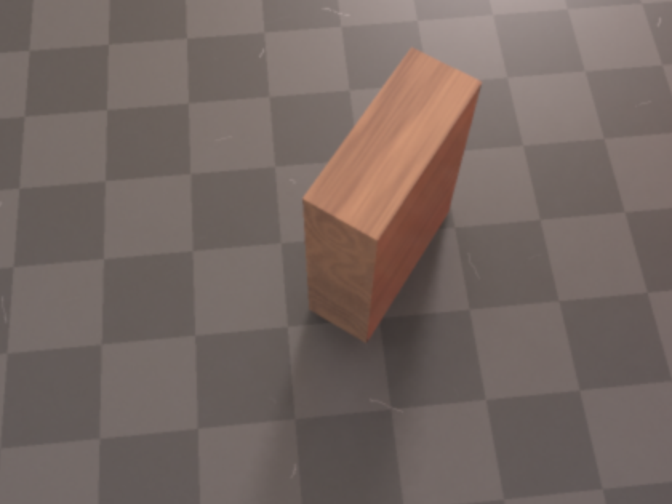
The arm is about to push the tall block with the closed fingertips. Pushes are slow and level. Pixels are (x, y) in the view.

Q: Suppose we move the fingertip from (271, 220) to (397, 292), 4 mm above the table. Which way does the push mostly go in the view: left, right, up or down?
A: right

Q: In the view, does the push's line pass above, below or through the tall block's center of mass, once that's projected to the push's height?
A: Below it

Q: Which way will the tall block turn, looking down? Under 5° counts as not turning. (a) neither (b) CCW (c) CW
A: b
